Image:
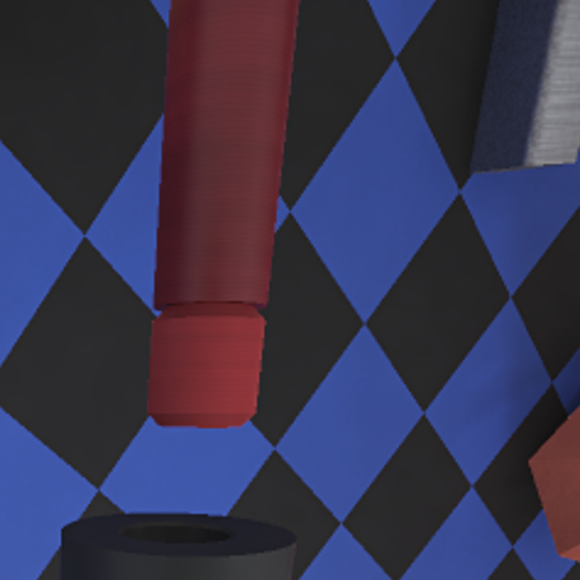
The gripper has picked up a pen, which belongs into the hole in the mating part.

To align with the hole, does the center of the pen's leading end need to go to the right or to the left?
Left
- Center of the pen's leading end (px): (199, 426)
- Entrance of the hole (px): (175, 531)
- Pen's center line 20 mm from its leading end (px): (223, 125)
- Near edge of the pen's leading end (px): (199, 427)
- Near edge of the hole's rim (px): (174, 542)
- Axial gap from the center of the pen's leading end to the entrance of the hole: 0.9 cm
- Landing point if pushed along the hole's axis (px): (190, 534)
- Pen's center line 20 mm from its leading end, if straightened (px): (224, 122)
